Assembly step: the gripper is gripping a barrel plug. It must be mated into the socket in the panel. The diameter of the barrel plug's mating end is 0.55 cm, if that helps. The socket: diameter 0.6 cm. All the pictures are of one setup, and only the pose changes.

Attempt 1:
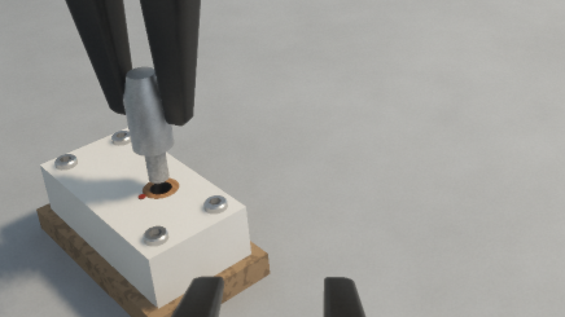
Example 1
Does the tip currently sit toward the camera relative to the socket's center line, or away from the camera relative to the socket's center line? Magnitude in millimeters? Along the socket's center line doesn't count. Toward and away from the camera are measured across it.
0.0 mm
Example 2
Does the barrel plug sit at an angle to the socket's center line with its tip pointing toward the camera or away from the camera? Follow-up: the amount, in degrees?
0.0°
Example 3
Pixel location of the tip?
(159, 179)
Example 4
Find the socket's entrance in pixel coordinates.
(160, 188)
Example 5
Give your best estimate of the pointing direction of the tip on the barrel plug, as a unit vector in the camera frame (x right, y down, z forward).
[0.04, 0.89, 0.46]

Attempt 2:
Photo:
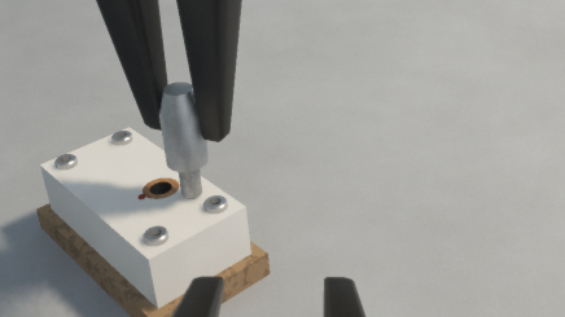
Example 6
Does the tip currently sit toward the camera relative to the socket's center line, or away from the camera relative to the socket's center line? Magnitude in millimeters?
toward, 6.3 mm
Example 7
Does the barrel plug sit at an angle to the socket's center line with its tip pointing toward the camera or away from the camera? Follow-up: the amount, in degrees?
away, 1.1°
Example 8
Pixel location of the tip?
(192, 195)
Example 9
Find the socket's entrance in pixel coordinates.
(160, 188)
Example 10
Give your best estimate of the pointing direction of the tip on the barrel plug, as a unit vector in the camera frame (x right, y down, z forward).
[0.02, 0.88, 0.47]

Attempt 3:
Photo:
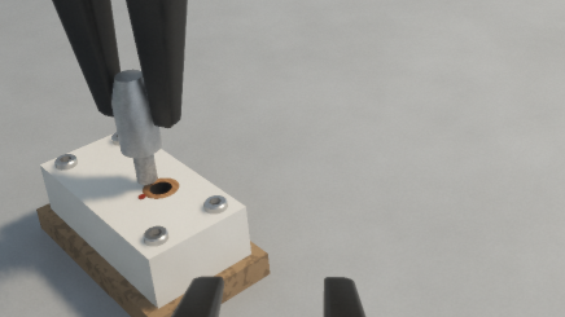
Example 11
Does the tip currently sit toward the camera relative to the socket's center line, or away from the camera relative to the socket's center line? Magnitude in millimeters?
away, 2.5 mm
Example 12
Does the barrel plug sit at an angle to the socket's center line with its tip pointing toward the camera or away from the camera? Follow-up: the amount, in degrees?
0.0°
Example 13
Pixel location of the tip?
(147, 181)
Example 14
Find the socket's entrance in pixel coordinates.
(160, 188)
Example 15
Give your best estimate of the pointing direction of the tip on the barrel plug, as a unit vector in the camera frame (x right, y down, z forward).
[0.04, 0.89, 0.46]

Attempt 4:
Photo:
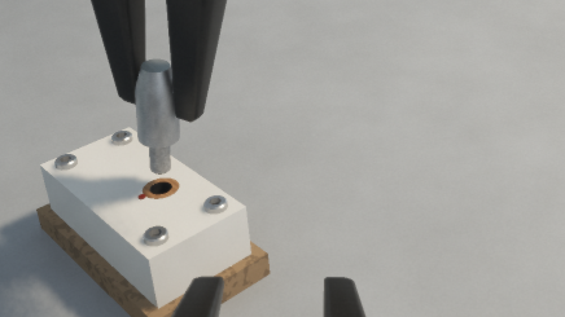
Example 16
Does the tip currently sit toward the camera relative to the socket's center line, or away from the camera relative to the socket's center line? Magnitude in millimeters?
away, 1.1 mm
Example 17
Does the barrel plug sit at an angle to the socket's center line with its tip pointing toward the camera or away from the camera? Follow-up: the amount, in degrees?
away, 4.6°
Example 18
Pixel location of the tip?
(160, 170)
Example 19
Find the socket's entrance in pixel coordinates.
(160, 188)
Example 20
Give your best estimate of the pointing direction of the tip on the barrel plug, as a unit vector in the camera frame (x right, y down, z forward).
[-0.08, 0.86, 0.50]

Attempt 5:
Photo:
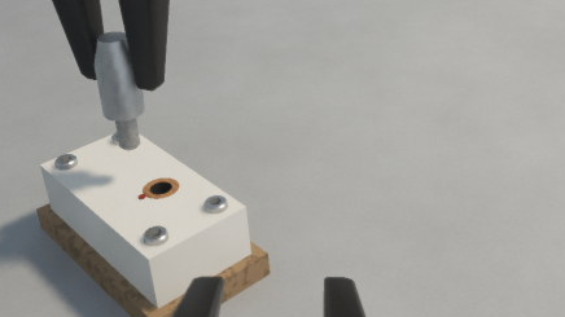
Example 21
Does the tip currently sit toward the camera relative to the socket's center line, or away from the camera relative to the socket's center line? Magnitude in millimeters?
away, 6.5 mm
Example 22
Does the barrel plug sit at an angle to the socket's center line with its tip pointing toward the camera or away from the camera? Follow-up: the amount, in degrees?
0.0°
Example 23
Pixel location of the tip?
(130, 146)
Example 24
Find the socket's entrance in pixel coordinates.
(160, 188)
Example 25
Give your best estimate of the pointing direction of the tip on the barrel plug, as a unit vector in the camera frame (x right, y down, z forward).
[0.02, 0.89, 0.45]

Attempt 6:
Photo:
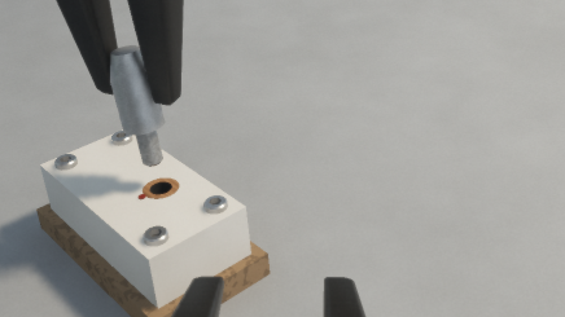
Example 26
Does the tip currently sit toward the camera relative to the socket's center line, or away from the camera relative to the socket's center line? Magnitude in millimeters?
away, 0.9 mm
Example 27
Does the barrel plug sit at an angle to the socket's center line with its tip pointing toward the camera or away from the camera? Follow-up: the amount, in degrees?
toward, 6.6°
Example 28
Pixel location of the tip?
(153, 163)
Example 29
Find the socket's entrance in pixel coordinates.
(160, 188)
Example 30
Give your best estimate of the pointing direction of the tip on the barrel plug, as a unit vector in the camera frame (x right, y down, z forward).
[0.13, 0.92, 0.37]

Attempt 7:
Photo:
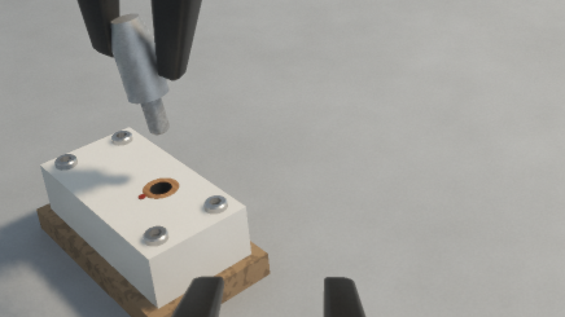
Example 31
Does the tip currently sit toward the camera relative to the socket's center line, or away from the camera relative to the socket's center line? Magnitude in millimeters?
away, 3.7 mm
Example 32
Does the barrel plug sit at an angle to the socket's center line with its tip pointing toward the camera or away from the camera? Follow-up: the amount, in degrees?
toward, 6.4°
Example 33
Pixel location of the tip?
(160, 131)
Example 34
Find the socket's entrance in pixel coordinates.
(160, 188)
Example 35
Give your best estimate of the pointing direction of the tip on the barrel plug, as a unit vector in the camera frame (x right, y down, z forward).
[0.19, 0.90, 0.39]

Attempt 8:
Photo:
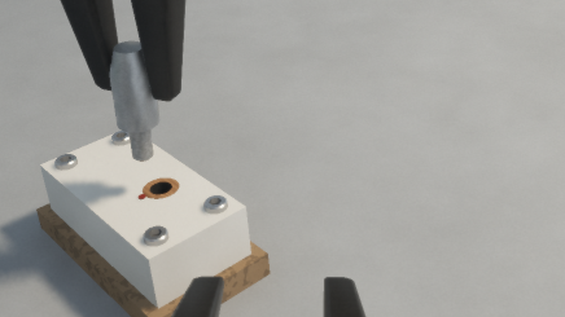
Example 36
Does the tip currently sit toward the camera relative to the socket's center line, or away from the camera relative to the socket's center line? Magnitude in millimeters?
0.0 mm
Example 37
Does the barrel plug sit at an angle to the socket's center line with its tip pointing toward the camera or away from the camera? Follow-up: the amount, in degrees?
away, 1.7°
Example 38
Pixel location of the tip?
(143, 157)
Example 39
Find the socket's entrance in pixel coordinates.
(160, 188)
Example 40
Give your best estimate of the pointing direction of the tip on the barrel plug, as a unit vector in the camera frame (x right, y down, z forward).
[-0.01, 0.88, 0.47]
